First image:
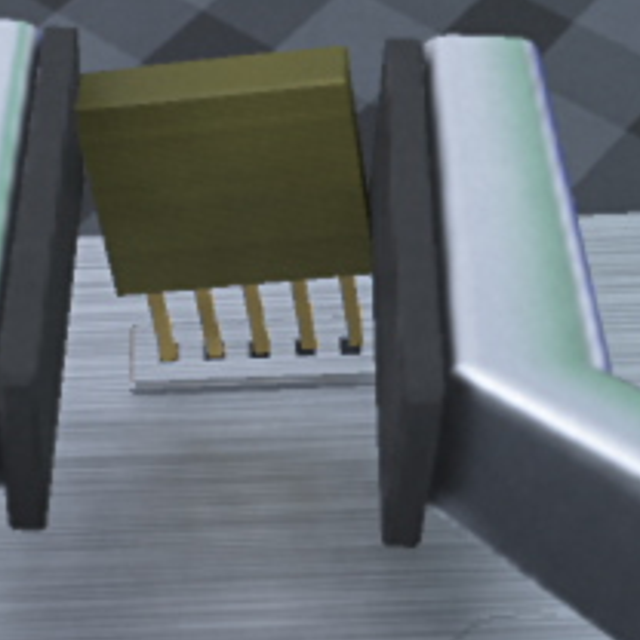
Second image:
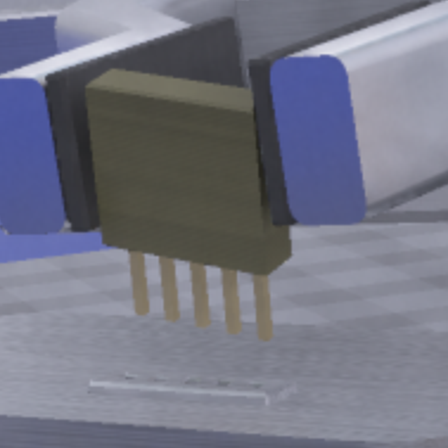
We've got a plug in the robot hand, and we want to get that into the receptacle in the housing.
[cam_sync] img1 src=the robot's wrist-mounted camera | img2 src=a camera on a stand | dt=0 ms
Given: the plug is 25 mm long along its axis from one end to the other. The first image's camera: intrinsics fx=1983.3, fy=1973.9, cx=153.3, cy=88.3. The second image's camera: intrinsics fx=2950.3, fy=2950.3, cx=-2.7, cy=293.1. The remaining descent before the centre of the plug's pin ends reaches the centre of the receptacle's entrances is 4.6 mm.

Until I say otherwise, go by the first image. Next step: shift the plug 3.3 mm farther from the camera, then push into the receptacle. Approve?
No. Tilt the plug's upper end 6° right and 13° closer to the camera, pivoting on its tip. Turn it 3° counterclockwise, as seen from its upper end. Then make that move, and guide it straight in.
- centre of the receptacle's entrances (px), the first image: [259, 348]
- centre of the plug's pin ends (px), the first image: [262, 348]
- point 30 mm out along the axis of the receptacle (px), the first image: [247, 80]
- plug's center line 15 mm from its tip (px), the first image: [230, 187]
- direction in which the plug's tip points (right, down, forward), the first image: [0.18, 0.82, 0.54]
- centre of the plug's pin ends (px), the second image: [203, 325]
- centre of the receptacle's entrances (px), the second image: [190, 380]
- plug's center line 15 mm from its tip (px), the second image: [189, 182]
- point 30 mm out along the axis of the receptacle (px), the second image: [167, 67]
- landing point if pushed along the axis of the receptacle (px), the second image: [206, 372]
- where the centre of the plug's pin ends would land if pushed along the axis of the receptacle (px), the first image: [263, 384]

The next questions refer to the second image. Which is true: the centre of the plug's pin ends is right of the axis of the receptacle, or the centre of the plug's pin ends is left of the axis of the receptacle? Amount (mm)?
1.6 mm right

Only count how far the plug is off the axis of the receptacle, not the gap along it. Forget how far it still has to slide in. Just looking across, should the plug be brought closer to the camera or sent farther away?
closer

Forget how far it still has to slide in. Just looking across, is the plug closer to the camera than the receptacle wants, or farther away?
farther away
